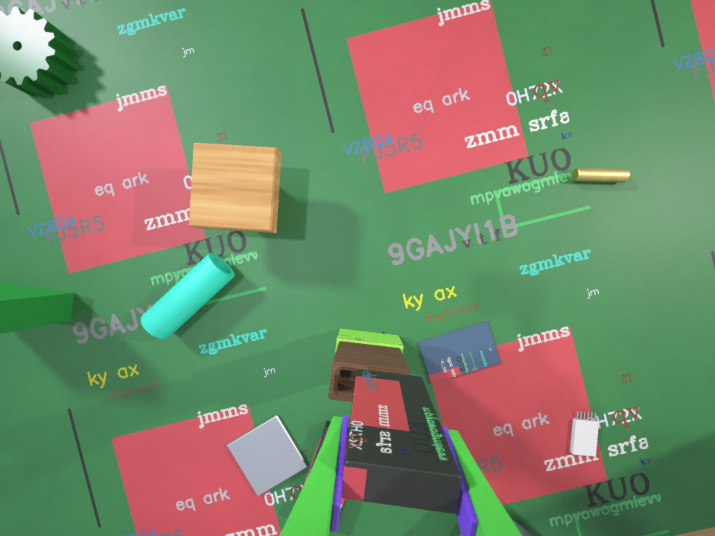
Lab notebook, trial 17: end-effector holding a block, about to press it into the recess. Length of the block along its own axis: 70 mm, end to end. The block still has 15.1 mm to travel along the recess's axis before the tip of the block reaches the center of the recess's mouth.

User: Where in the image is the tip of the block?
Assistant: [388, 383]
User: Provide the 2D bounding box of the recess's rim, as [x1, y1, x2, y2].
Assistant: [336, 370, 401, 399]
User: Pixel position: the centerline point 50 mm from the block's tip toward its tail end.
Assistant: [395, 444]
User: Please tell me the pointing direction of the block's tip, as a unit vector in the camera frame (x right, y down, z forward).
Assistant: [0.04, -0.05, 1.00]
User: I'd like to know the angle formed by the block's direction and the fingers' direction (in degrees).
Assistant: 9°
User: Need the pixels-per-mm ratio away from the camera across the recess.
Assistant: 2.0
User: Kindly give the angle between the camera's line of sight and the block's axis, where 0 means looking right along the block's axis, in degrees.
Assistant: 22°
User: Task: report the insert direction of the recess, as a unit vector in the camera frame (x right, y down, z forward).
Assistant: [0.02, -0.02, 1.00]
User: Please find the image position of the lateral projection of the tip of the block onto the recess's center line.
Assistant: [369, 396]
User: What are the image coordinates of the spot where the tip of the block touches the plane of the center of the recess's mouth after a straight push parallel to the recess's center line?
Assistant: [386, 372]
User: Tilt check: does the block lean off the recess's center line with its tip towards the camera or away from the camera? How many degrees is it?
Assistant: Towards, 2°
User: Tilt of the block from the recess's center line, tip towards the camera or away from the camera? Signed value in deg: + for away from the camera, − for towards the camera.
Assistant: -2
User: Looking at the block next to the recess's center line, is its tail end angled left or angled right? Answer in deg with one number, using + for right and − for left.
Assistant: -1
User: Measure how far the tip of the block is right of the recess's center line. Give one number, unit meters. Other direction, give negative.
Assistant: +0.0093
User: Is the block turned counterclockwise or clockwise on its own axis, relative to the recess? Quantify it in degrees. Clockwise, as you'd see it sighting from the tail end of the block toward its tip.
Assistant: 0°
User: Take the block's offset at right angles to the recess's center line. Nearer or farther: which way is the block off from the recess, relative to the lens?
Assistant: Nearer
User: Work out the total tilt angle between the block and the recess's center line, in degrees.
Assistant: 2°
